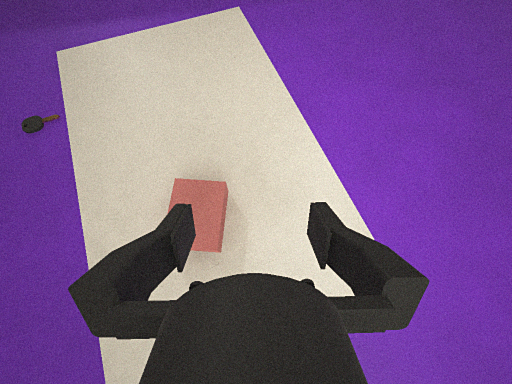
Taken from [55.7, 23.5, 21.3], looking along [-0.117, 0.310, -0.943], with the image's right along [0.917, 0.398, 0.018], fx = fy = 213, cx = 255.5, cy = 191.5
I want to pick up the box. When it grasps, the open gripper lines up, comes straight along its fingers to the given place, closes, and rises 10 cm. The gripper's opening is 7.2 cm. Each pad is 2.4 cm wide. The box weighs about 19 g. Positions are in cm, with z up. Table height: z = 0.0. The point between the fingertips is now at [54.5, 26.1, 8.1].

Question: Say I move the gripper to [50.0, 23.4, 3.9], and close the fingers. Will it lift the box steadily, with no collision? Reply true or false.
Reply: false

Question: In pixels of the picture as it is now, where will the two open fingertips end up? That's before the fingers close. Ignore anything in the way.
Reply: [141, 239] and [232, 237]

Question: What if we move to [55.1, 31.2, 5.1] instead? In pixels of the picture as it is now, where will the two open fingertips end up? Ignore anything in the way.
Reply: [239, 175] and [325, 174]

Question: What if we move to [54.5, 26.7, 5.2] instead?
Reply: [207, 221] and [301, 219]

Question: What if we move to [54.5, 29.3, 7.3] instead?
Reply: [218, 181] and [319, 180]

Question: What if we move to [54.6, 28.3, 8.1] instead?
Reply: [211, 191] and [320, 189]
